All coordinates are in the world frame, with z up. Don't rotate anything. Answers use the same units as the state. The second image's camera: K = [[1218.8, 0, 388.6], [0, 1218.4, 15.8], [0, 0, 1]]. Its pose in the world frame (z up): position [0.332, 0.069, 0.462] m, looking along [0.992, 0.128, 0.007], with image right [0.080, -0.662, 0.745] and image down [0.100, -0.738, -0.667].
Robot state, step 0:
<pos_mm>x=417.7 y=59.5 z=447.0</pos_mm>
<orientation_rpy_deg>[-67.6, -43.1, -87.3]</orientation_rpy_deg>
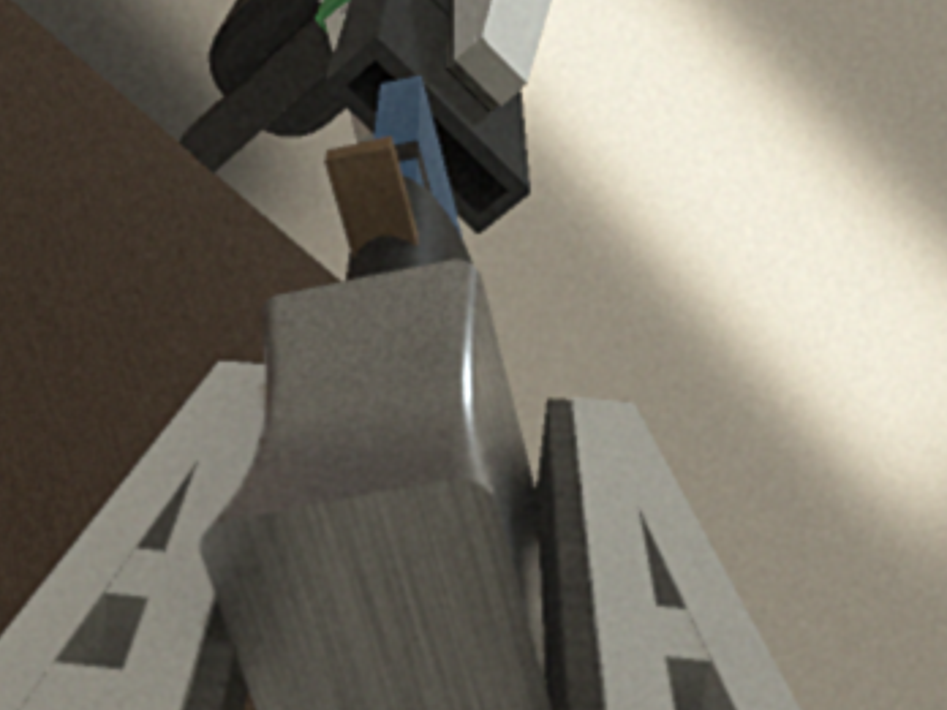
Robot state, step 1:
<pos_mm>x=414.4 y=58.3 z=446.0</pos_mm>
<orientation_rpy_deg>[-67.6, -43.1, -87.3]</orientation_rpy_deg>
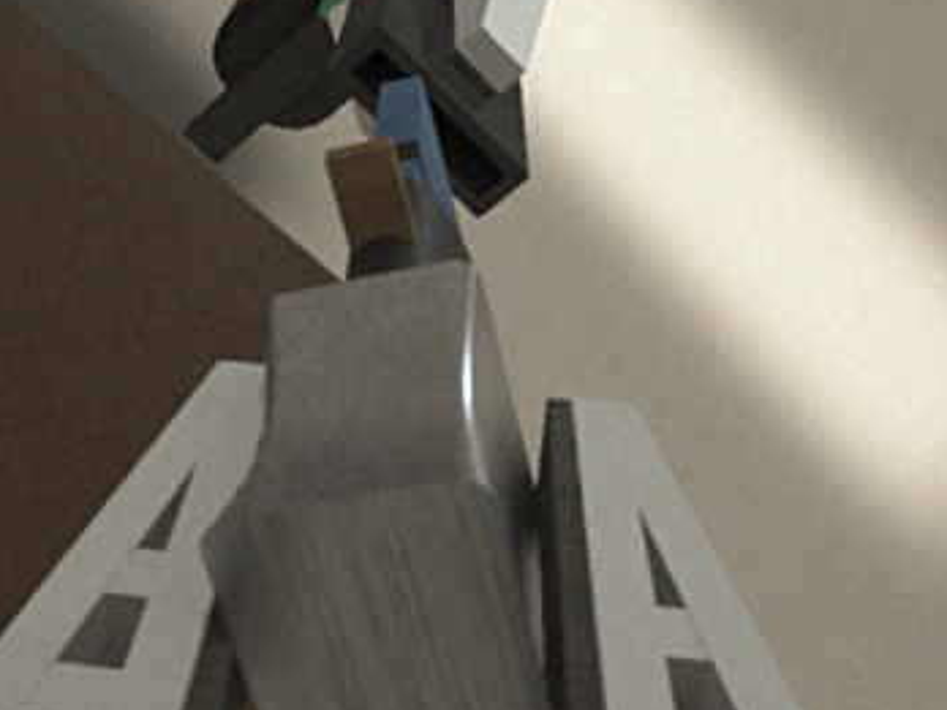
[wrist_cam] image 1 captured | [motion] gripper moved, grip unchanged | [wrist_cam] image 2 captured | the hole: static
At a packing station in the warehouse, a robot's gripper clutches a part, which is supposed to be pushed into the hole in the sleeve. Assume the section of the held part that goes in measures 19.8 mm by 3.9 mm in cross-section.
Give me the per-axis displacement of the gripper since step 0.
x=-3.3 y=-1.2 z=-1.0

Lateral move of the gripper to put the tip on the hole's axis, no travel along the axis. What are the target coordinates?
x=414.4 y=58.3 z=446.0
